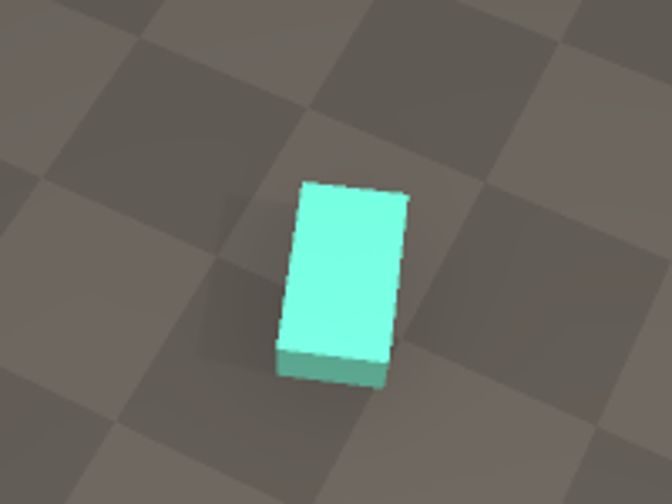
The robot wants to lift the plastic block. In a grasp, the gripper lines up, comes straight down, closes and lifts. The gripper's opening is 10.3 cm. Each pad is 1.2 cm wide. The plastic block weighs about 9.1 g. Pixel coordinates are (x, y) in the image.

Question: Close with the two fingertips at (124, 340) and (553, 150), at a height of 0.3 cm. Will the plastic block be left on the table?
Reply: No
